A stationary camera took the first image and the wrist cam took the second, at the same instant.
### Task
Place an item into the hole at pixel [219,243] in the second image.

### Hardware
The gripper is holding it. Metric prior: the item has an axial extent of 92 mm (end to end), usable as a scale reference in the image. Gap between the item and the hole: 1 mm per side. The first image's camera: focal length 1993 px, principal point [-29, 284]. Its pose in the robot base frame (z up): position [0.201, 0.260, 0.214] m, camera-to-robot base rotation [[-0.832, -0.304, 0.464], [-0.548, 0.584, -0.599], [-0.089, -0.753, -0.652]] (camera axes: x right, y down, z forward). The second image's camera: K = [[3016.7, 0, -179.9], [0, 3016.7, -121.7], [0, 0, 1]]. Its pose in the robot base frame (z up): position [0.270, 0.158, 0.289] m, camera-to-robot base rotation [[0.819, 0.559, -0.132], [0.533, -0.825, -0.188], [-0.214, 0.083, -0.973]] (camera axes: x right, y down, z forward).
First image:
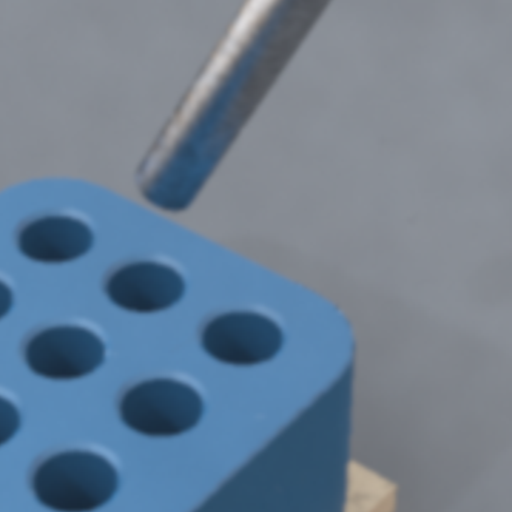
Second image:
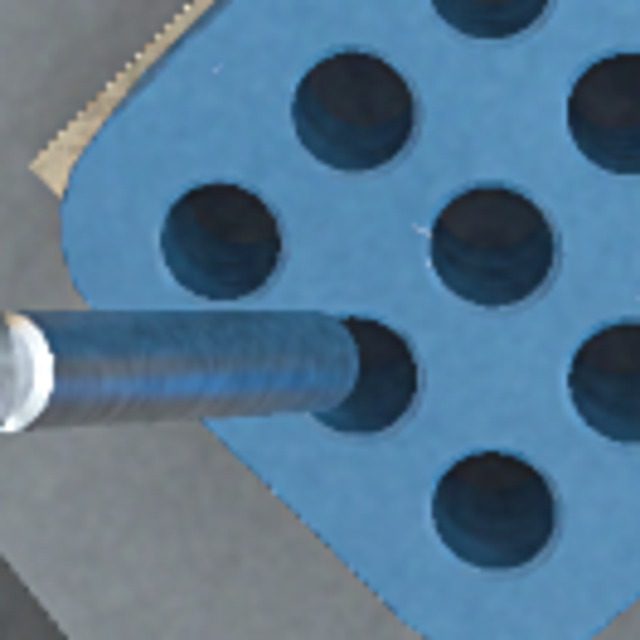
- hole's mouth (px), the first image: [242, 333]
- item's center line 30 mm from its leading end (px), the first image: [283, 6]
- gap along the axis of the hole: 18.7 mm

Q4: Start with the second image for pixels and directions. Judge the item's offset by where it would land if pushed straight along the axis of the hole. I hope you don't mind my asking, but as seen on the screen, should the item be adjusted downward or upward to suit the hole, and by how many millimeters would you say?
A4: Upward, 4.3 mm

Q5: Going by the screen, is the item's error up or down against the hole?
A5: The error is down on the screen.
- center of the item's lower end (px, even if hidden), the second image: [316, 360]
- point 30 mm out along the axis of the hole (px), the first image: [242, 125]
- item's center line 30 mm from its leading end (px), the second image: [95, 368]
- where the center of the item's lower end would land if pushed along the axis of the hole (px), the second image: [329, 303]
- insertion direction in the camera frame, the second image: [0.21, -0.08, 0.97]

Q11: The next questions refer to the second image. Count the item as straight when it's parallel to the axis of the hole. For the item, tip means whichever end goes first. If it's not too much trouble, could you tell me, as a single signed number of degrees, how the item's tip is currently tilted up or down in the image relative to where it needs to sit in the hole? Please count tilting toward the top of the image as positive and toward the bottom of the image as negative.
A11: -10°
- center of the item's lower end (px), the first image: [162, 189]

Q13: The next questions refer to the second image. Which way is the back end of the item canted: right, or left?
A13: It's canted left.
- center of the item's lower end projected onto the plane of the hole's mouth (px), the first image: [166, 313]
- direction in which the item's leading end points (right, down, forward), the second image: [0.60, 0.11, 0.79]
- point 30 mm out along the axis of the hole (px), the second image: [182, 332]
